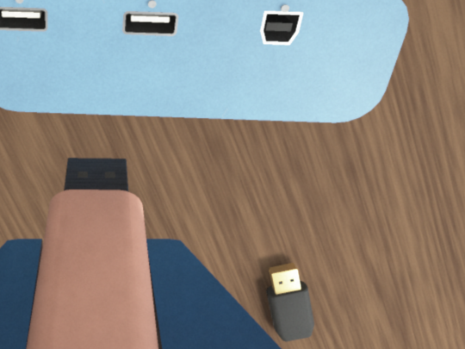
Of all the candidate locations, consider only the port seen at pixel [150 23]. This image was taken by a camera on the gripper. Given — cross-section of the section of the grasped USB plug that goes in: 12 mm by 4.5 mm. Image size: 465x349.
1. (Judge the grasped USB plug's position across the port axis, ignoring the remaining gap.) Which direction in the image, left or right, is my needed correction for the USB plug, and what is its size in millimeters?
Right, 15 mm
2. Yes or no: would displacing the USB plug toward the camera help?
Yes
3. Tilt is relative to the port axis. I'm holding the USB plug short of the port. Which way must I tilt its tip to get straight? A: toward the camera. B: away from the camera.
A
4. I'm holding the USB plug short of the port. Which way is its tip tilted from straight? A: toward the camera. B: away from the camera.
B
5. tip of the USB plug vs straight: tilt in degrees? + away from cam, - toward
+4°
